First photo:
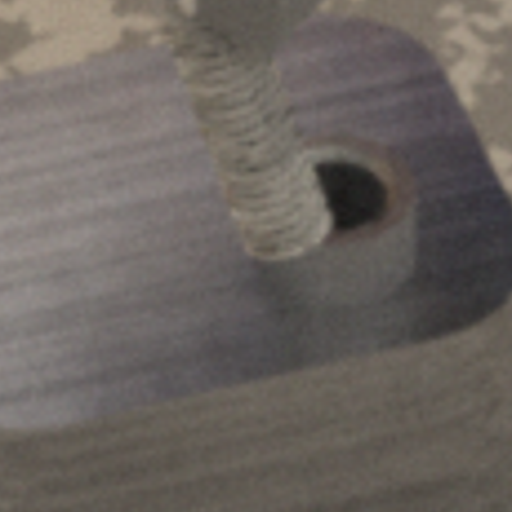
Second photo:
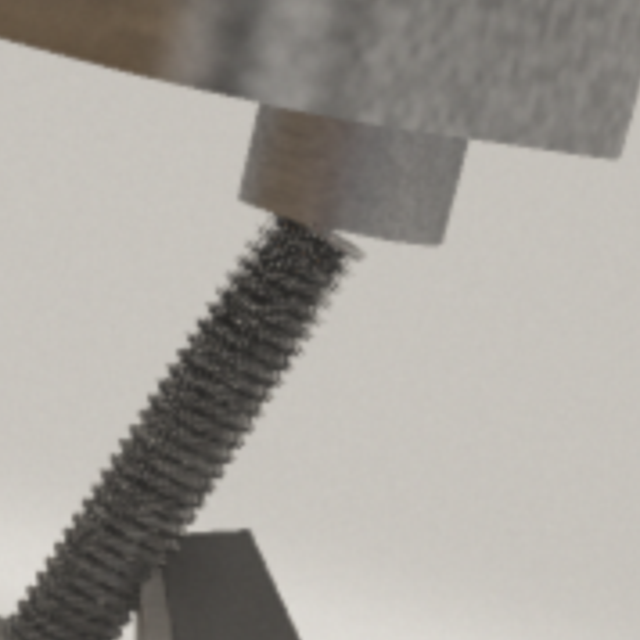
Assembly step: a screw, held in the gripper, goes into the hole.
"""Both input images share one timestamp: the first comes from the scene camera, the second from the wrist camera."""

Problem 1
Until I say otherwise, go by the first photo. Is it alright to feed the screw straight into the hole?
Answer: No. Swing the screw's back end 16° right and 11° toward the camera, pivoting on its leading end. Shift the screw 3.9 mm right and 6.8 mm away from the camera. Then slide it straight in.
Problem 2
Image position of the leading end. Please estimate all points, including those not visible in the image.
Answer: (288, 233)
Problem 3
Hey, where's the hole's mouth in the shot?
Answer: (334, 188)
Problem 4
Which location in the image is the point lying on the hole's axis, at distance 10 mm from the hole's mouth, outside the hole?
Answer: (333, 102)
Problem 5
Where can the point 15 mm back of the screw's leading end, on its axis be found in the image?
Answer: (235, 88)
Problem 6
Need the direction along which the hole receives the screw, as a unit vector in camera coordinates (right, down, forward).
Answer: [0.03, 0.72, 0.69]
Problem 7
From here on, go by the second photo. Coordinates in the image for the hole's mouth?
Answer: (339, 219)
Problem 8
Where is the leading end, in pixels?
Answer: (320, 224)
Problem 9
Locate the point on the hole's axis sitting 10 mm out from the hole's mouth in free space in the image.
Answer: (303, 367)
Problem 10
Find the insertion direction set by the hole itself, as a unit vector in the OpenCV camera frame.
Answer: [0.20, -0.94, -0.29]
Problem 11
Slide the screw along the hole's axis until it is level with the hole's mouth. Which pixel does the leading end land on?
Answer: (325, 205)
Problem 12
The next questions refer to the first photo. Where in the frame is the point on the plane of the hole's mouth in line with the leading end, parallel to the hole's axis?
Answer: (288, 245)
